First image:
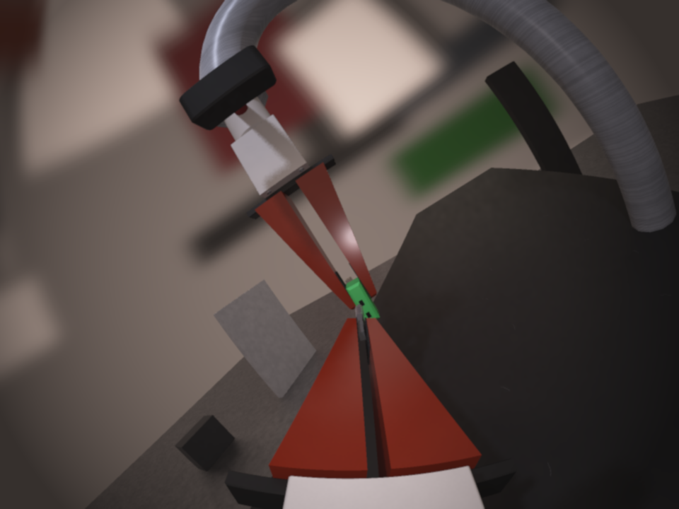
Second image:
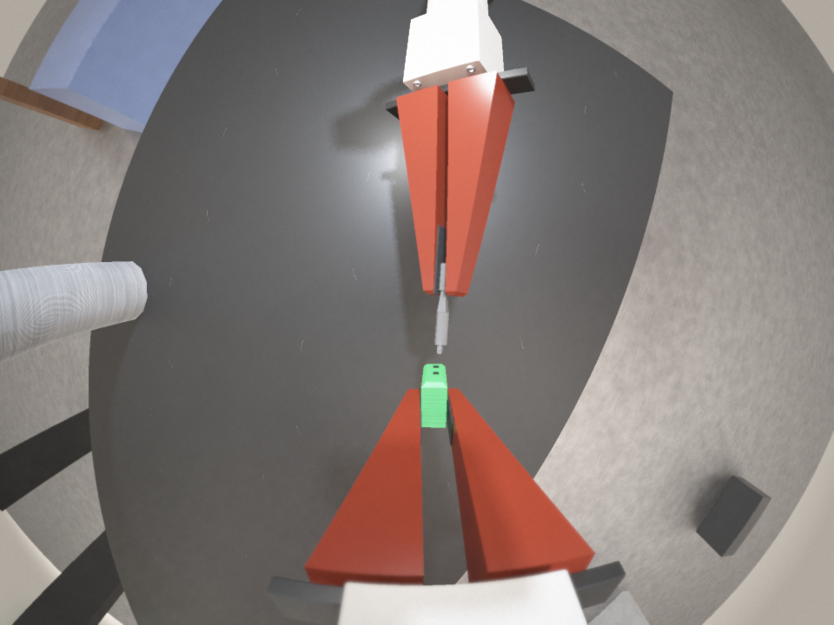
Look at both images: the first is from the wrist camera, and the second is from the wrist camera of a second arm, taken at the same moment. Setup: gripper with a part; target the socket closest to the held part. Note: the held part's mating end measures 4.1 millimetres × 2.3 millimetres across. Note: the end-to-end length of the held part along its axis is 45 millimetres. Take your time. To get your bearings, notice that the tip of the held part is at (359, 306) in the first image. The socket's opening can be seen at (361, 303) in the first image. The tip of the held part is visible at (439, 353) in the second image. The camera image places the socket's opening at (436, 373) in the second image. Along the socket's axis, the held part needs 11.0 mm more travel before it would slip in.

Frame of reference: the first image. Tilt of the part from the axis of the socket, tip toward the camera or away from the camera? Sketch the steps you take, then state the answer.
If it were straight, the part would be seen about 17° from end-on
It's seen about 25° from end-on
Its back end leans 25 - 17 = 8° away from the camera, so its tip points toward the camera
=> Toward
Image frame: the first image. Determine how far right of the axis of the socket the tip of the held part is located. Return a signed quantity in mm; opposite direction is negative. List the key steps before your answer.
Tip at (359, 306), socket at (361, 303)
Gap along the axis ≈ 11.0 mm
Pushed straight in, it lands at (358, 302)
Its miss has a component of 2.9 px left
Scale that way ≈ 1.24 px/mm
Offset = 2.9 / 1.24 = 2.3 mm
=> -2.3
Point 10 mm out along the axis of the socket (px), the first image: (362, 306)
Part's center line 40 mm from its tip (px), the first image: (361, 332)
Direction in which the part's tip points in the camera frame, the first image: [0.03, -0.25, 0.97]
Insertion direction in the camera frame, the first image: [0.04, -0.11, 0.99]
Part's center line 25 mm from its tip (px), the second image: (443, 304)
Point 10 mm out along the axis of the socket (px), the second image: (436, 354)
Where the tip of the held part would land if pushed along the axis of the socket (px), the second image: (439, 374)
